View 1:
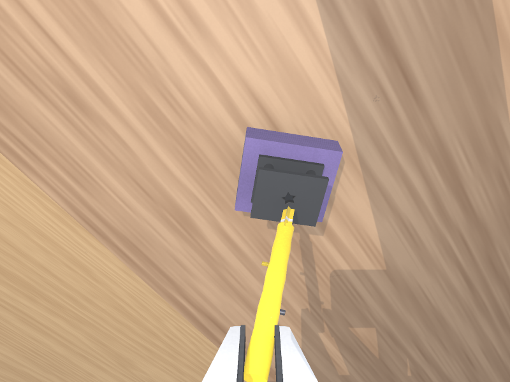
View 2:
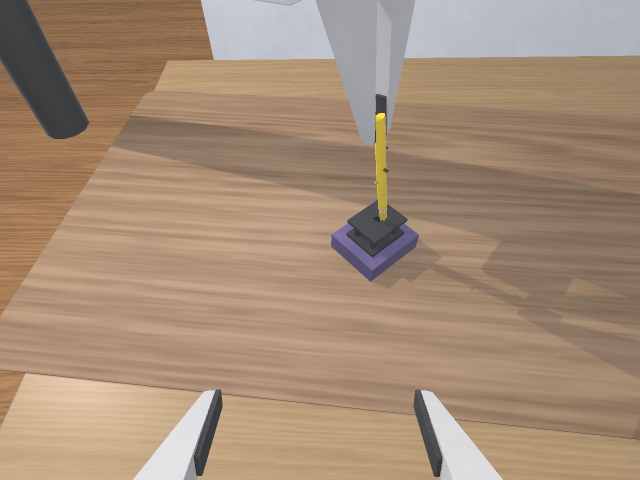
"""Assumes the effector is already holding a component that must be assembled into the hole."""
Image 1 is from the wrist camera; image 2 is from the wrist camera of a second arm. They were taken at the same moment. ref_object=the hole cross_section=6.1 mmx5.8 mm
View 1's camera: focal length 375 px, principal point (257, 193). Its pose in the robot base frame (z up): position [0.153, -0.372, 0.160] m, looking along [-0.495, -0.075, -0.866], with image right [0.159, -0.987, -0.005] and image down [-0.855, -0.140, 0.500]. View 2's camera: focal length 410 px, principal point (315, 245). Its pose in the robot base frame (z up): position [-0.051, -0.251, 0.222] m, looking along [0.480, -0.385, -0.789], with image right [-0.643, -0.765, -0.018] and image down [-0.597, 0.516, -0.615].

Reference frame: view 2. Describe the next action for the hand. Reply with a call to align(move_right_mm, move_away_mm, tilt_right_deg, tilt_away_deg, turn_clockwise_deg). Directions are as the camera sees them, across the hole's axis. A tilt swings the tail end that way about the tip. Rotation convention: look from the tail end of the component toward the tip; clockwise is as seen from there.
align(-3.6, 1.9, 7, 8, 0)

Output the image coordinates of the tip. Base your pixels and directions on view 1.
(289, 210)

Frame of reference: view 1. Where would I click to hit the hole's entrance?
(288, 198)

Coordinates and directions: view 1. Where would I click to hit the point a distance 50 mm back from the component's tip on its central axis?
(274, 283)

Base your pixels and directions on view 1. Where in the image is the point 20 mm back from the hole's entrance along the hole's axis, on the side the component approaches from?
(292, 223)

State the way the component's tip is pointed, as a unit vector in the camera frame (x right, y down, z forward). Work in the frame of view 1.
[0.18, -0.46, 0.87]

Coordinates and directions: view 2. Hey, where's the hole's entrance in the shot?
(377, 219)

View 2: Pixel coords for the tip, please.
(383, 218)

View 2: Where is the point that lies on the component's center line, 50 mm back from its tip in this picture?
(381, 167)

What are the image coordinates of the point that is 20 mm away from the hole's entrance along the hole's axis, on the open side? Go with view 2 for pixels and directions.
(380, 198)

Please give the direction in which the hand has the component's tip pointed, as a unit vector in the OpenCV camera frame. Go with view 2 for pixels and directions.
[0.16, 0.52, 0.84]

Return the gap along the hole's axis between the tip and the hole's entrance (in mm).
3.8 mm

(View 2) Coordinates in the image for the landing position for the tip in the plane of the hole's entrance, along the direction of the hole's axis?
(382, 222)

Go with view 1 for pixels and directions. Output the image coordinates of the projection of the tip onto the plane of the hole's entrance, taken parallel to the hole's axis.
(288, 206)

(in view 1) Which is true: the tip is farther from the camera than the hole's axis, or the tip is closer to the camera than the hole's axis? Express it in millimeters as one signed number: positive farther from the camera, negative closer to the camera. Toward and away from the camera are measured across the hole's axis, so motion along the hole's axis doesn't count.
4.0

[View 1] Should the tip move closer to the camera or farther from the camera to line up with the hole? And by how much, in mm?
Closer, 4.0 mm
